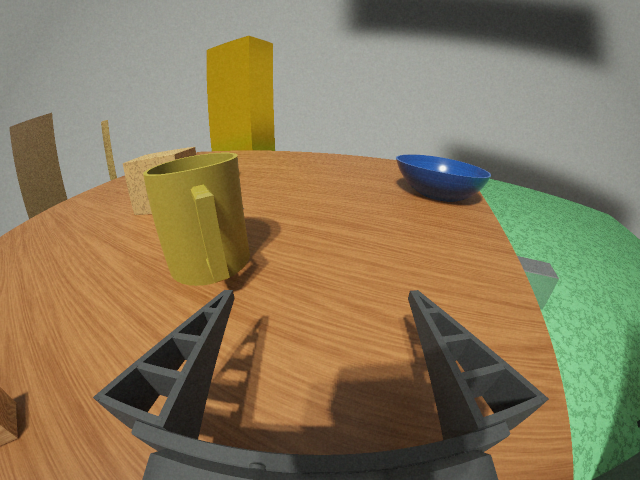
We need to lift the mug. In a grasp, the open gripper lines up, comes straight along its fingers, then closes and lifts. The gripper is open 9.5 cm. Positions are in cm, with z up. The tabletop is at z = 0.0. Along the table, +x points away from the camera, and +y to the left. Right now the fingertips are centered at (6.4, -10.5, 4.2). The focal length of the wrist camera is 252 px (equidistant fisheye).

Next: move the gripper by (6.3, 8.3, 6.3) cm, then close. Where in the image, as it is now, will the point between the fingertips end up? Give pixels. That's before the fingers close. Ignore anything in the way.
(199, 158)

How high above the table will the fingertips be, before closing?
10.5 cm

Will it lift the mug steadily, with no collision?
No
